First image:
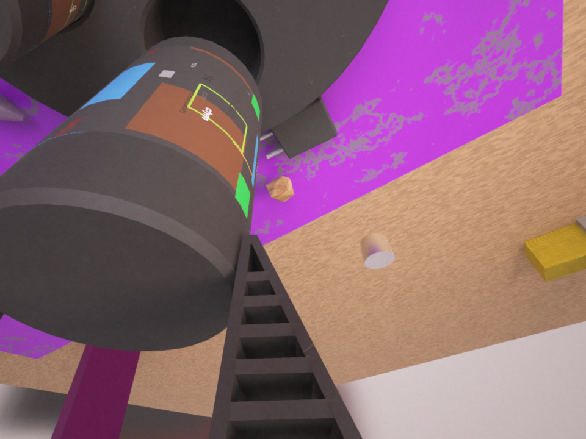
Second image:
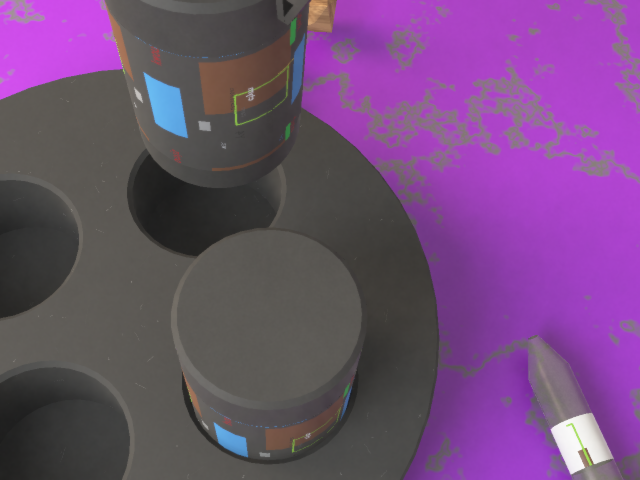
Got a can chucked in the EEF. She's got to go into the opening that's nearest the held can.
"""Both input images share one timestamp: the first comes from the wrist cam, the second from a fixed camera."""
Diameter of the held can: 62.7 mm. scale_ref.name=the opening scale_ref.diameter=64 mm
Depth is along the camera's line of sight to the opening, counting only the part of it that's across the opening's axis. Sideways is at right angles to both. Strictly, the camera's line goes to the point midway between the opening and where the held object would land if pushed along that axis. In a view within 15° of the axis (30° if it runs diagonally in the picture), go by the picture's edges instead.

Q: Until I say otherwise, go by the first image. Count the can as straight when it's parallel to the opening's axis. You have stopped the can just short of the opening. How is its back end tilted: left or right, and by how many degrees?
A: Left, 5°
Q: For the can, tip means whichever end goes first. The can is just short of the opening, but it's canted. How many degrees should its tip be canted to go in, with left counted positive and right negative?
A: +5°
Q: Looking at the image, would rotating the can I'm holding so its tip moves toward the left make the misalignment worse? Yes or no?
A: No
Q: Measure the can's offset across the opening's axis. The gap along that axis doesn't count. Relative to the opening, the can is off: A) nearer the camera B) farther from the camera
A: B
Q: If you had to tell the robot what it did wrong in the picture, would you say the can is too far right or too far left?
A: I'd say it's too far right.
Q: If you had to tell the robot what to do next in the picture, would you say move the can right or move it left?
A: I'd say move it left.
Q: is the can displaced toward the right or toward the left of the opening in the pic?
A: toward the right
